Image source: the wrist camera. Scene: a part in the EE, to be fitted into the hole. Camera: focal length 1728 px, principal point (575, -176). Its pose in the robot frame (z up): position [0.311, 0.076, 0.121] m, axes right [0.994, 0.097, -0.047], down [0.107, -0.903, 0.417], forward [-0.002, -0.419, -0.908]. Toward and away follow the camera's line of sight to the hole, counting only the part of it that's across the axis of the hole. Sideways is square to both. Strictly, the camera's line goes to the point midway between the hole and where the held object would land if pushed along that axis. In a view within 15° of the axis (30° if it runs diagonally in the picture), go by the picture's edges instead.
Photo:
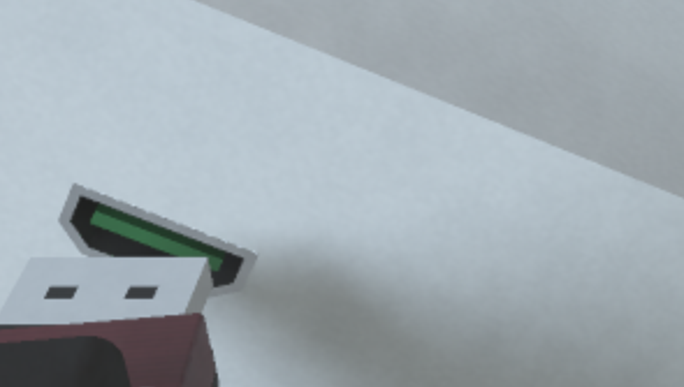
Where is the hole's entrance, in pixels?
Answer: (154, 247)

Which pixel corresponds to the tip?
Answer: (124, 278)

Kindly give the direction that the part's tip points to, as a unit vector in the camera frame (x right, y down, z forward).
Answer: [0.08, -0.42, 0.90]

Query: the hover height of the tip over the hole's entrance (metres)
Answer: 0.008 m

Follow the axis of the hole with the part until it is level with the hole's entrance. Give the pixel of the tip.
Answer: (153, 212)

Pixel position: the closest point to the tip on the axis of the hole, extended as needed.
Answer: (125, 314)

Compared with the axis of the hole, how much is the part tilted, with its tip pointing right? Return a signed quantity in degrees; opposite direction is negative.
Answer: 2

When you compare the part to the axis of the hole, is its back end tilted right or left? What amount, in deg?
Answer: left, 2°

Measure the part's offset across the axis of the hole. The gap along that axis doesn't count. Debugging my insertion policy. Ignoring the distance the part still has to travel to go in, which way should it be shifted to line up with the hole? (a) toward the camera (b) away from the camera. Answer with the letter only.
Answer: b

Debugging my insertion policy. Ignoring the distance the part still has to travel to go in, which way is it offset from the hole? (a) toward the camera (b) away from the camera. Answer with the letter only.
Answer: a

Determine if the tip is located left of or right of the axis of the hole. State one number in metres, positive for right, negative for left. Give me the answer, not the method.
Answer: -0.001

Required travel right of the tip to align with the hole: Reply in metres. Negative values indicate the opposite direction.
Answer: 0.001

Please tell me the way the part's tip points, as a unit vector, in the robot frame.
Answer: [0.03, 0.01, -1.00]

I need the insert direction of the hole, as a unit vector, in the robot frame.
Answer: [0.00, 0.00, -1.00]

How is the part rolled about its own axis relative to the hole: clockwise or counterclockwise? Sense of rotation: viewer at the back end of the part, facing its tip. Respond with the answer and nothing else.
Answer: counterclockwise
